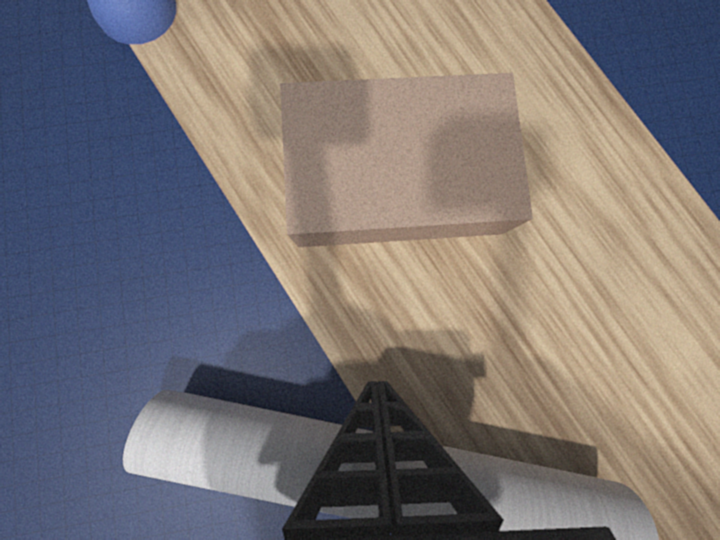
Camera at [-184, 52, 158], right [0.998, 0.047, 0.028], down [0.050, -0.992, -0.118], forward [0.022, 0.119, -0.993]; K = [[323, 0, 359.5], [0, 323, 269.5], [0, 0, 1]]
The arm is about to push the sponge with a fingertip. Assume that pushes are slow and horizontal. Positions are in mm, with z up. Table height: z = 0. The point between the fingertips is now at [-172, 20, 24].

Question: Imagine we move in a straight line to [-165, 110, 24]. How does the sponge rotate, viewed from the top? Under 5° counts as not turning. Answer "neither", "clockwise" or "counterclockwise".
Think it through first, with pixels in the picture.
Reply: The push goes from [377, 389] to [400, 175].
In the picture, it goes mostly up.
The center of mass is at [399, 165]. Projected to the push's height, it's at [402, 155].
The push's line passes through the center of mass.
Pushing up, through the center of mass, slides it with almost no turn.
Answer: neither
